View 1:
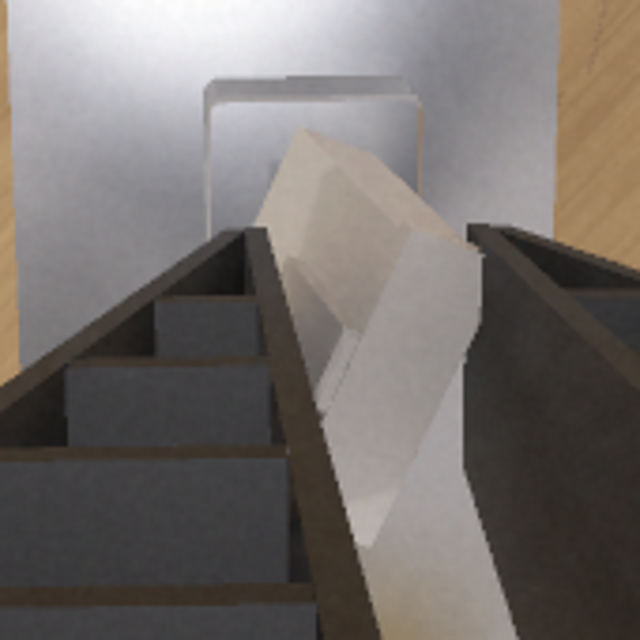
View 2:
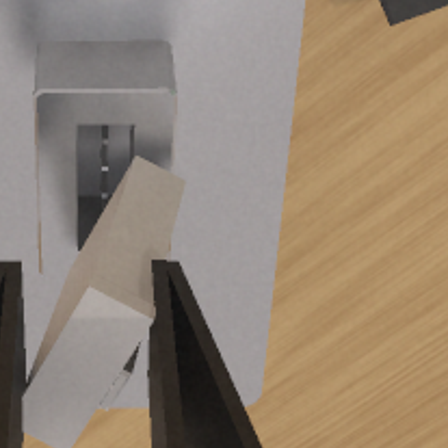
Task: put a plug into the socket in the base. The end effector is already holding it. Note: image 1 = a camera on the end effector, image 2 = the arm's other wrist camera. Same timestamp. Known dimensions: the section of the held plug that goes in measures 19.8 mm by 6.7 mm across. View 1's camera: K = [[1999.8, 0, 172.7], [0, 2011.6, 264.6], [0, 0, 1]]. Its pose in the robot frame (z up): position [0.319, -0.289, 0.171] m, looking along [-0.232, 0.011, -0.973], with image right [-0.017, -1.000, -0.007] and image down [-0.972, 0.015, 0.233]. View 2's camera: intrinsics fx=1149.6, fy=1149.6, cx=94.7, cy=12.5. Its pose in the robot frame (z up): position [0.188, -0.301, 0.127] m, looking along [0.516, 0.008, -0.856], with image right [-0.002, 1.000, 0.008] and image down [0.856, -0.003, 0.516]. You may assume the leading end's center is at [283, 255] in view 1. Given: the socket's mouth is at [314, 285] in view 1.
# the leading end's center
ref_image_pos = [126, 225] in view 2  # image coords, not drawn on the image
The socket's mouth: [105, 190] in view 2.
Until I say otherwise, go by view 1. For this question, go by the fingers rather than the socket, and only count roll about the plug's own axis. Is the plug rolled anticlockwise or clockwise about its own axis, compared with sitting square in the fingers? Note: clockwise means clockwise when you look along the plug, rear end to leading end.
clockwise
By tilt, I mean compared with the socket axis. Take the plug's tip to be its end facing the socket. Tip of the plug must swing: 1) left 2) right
2
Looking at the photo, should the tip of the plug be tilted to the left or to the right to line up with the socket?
To the right.
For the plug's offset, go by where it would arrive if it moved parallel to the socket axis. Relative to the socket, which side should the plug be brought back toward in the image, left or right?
Right
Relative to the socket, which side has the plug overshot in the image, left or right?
Left
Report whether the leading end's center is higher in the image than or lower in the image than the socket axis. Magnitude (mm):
3.2 mm higher
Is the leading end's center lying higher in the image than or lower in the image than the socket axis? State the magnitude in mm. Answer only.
3.2 mm higher
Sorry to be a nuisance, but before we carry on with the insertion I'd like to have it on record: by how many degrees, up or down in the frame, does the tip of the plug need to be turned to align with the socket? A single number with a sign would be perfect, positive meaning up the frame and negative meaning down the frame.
-7°
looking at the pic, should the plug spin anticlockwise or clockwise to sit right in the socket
anticlockwise
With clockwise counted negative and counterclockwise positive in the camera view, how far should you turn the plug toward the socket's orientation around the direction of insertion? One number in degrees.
+24°
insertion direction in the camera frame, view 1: [0.01, -0.23, 0.97]
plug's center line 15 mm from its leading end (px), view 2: [101, 301]
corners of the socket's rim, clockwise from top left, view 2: [76, 124], [134, 124], [131, 250], [77, 251]
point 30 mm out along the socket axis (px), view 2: [109, 382]
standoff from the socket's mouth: 2.9 mm
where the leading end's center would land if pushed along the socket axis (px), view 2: [125, 209]
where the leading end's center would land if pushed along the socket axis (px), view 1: [281, 246]
